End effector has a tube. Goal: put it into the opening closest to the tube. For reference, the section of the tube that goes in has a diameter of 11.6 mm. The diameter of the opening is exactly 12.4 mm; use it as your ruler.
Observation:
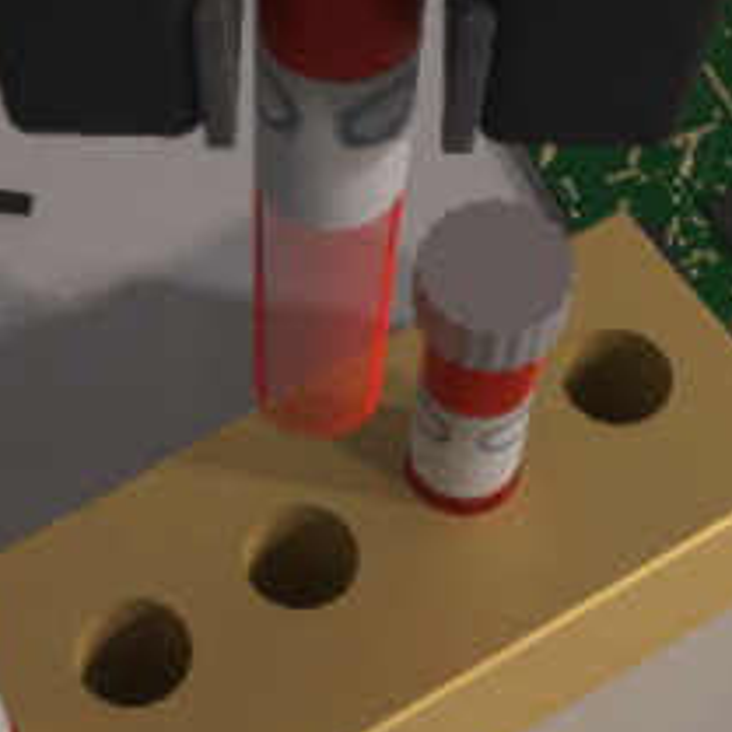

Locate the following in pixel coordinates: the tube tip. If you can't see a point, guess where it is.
(316, 390)

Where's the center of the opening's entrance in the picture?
(301, 556)

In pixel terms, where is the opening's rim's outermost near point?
(300, 610)

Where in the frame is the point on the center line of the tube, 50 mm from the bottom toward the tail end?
(338, 23)

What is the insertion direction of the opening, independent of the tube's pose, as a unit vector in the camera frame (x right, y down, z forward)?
[0.02, 0.42, 0.91]

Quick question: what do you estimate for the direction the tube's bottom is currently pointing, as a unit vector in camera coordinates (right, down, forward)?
[0.00, 0.42, 0.91]

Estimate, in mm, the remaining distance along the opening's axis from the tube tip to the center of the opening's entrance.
29 mm

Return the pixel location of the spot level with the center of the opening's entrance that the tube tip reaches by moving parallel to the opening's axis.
(314, 528)

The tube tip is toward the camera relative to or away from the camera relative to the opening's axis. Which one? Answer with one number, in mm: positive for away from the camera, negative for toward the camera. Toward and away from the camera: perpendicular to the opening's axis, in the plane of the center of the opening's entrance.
3

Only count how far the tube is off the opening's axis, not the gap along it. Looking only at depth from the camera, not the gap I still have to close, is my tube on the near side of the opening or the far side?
It's on the far side.

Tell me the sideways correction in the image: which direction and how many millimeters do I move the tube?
Left, 1 mm
